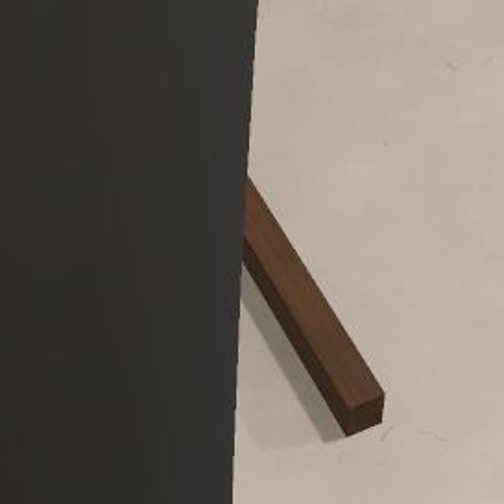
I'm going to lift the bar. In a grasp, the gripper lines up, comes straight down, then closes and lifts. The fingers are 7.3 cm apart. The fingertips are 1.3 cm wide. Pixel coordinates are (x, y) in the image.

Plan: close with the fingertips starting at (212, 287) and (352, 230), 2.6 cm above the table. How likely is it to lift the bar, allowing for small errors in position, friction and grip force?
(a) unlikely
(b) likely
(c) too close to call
a
